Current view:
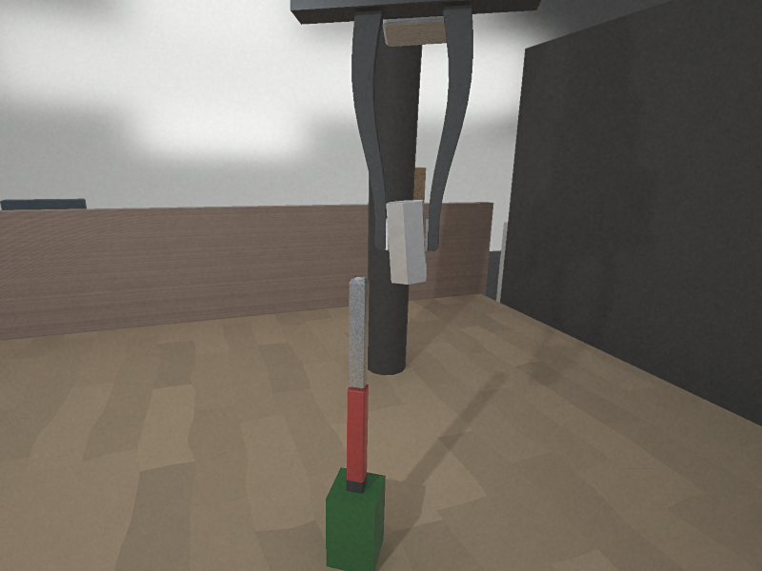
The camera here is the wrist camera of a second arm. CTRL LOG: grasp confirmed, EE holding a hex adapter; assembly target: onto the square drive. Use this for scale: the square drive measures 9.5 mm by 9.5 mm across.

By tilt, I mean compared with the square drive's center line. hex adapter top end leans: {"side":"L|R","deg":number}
{"side":"L","deg":5}

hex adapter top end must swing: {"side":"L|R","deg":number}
{"side":"R","deg":5}

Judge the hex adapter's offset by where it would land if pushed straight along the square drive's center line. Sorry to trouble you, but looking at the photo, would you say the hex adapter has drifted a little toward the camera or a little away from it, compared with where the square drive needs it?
toward

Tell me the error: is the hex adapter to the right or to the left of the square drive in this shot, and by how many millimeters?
To the right, 27.6 millimeters

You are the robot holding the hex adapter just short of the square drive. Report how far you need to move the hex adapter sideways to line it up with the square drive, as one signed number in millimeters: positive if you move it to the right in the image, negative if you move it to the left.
-27.6 mm

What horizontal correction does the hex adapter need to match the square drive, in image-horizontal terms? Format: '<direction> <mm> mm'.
left 27.6 mm
